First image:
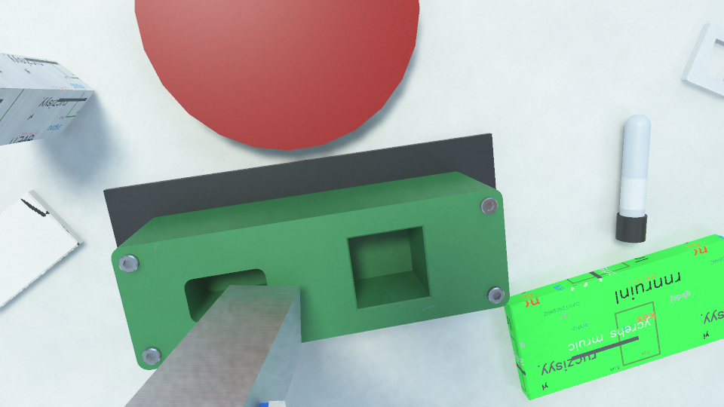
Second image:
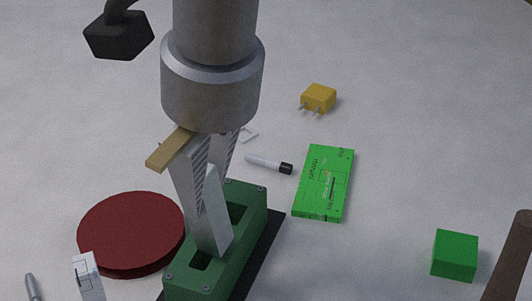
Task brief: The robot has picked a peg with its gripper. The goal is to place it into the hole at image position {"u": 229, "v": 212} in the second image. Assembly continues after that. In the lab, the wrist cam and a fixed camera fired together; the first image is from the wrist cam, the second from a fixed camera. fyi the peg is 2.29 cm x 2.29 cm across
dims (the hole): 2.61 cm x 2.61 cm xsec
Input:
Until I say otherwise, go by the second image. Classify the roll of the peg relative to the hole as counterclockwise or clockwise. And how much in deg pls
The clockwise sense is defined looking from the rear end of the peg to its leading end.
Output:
Clockwise, 8°
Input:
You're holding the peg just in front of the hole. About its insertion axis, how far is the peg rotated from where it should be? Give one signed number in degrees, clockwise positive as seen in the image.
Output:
+8°
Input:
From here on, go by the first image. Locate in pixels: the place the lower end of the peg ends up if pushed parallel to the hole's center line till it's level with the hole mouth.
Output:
(267, 309)
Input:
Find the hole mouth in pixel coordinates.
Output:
(389, 268)
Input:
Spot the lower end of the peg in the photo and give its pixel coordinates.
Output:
(266, 317)
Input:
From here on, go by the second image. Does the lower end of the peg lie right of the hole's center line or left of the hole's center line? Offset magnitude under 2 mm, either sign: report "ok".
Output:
Left
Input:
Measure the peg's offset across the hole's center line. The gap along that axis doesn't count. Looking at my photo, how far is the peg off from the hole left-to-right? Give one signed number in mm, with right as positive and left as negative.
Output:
-14 mm
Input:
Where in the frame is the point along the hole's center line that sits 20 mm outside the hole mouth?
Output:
(227, 196)
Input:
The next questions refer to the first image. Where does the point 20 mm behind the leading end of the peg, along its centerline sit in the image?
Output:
(250, 346)
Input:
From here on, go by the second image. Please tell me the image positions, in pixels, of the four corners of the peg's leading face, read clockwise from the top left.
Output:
(211, 229), (233, 237), (220, 257), (198, 248)
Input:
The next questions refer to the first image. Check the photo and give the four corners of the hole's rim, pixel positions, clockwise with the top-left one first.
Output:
(347, 238), (422, 226), (430, 296), (357, 309)
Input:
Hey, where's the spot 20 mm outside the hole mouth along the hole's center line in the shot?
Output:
(401, 289)
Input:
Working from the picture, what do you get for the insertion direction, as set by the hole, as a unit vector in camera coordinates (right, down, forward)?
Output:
[-0.12, -0.21, 0.97]
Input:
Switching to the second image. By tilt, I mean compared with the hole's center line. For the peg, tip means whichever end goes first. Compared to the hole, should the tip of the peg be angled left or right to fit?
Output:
Left.
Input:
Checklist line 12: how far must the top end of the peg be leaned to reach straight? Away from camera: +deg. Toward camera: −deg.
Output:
7°
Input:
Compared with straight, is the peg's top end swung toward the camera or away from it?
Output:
The top end is swung toward the camera.
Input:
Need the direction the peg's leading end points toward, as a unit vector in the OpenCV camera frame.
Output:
[0.11, 0.66, 0.74]
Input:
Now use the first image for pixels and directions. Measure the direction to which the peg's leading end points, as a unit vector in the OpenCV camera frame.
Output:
[0.04, -0.19, 0.98]
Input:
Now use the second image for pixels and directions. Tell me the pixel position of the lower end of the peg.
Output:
(216, 243)
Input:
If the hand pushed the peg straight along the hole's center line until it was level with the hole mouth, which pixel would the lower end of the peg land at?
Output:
(216, 248)
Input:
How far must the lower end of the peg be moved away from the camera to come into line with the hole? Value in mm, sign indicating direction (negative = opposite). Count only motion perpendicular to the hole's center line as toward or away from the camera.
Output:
+42
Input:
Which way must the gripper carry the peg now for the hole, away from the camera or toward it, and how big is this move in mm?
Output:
Away from the camera, 42 mm.
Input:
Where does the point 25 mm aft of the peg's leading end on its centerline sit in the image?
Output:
(210, 226)
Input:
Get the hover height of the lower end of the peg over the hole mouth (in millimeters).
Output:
7 mm
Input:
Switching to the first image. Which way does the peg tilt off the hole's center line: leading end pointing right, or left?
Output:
Right
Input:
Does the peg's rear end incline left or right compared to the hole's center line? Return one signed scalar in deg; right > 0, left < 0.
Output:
-9
